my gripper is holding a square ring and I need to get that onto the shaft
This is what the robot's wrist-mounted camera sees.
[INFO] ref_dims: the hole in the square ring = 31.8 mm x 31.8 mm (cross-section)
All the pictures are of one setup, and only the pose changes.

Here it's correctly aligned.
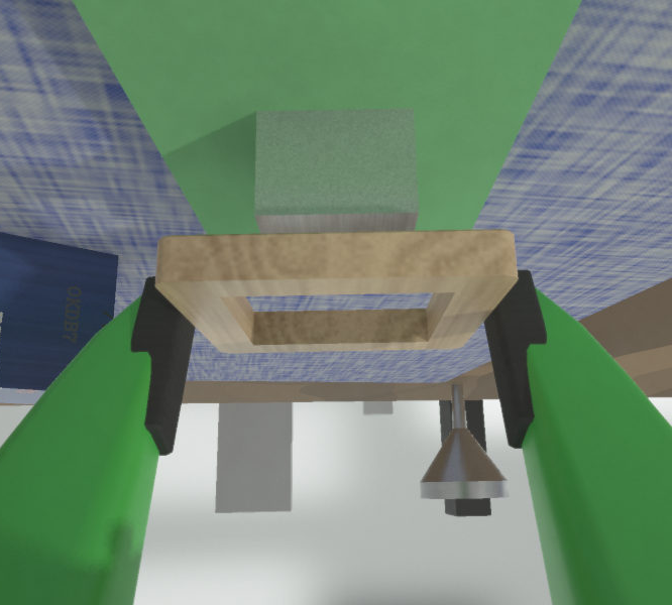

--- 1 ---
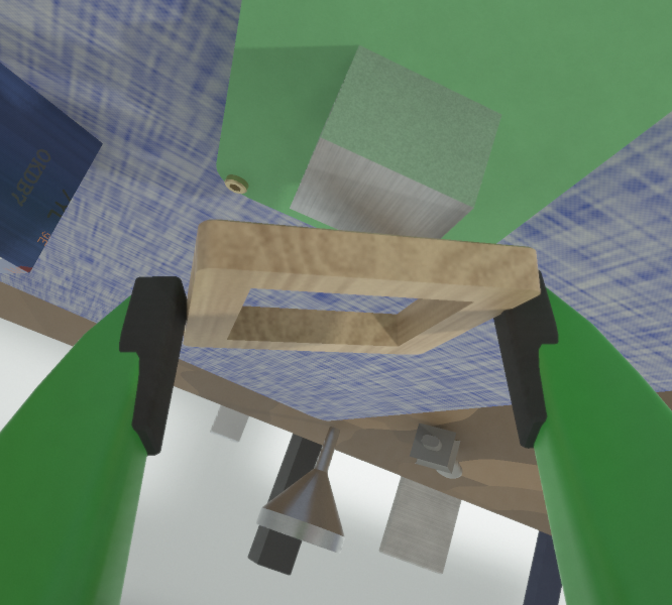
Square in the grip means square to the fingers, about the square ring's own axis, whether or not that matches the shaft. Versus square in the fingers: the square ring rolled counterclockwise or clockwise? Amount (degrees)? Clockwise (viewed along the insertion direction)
Clockwise, 16.0 degrees

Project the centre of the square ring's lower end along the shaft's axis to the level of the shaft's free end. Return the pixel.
(360, 223)

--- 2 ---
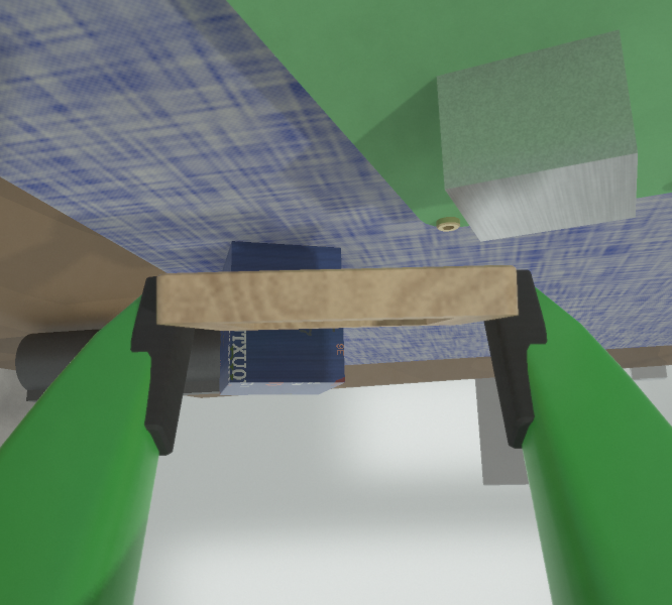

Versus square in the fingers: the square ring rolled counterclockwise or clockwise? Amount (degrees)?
Clockwise, 0.1 degrees

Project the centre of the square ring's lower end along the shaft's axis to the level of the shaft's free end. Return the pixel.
(337, 239)

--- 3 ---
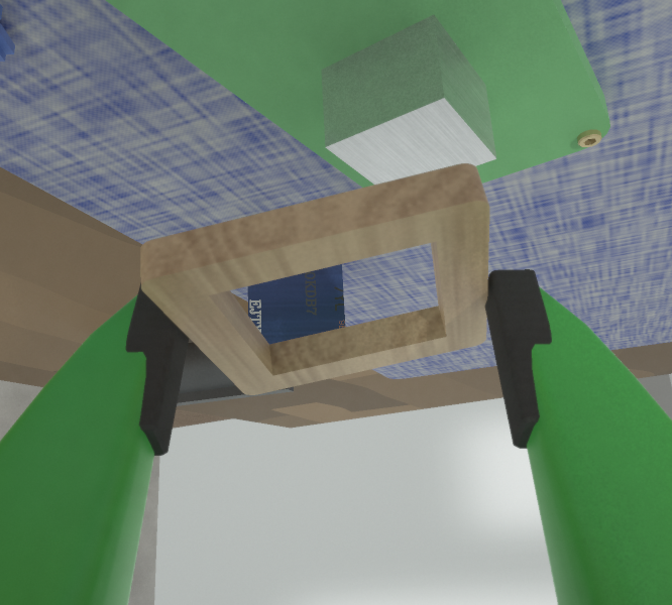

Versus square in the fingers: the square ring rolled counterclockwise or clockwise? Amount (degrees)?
Counterclockwise, 9.8 degrees

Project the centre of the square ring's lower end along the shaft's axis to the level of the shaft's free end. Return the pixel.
(327, 129)

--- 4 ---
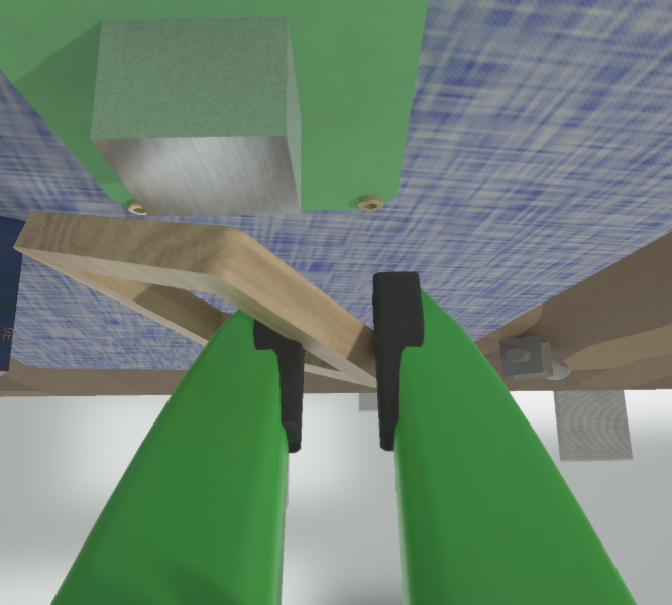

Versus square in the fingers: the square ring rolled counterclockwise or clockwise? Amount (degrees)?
Counterclockwise, 31.4 degrees

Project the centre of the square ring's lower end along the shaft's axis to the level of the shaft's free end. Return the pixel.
(229, 225)

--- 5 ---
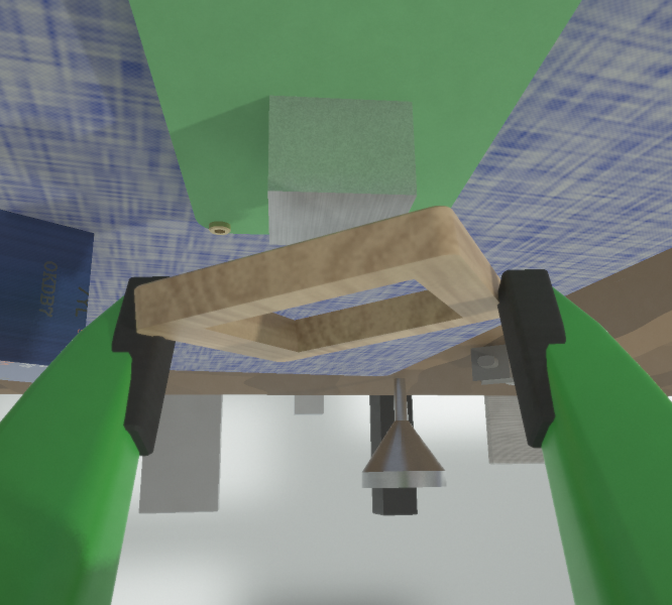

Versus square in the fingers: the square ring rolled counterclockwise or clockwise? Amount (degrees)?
Counterclockwise, 21.2 degrees

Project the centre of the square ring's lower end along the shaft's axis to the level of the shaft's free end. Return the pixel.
(338, 204)

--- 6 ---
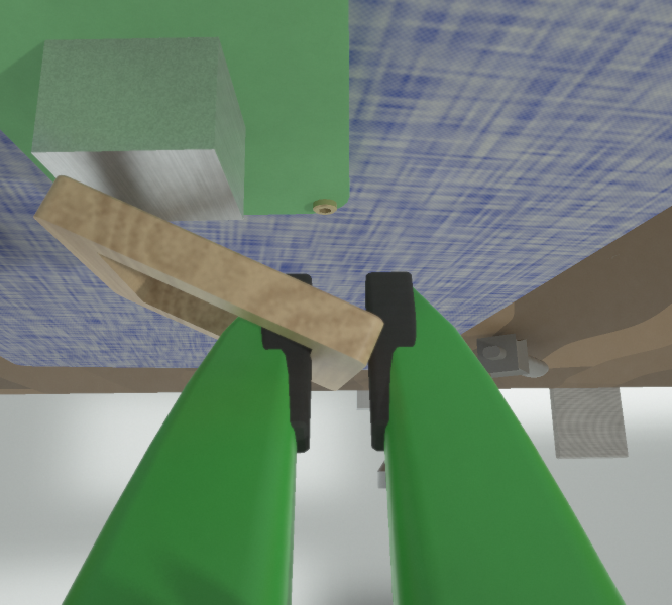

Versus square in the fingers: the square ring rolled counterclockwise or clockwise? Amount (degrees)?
Clockwise, 7.0 degrees

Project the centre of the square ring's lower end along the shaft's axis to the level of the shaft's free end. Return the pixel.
(234, 217)

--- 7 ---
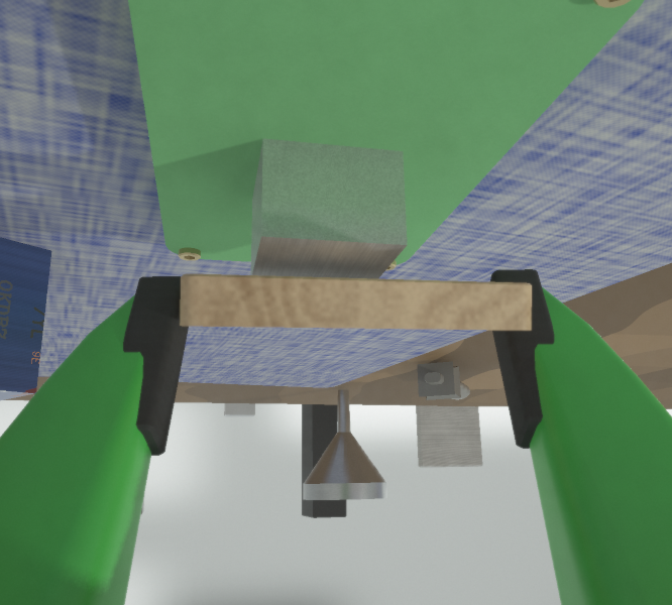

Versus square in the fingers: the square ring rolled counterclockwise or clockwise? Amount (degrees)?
Clockwise, 11.0 degrees

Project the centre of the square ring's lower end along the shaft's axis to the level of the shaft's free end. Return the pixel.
(336, 243)
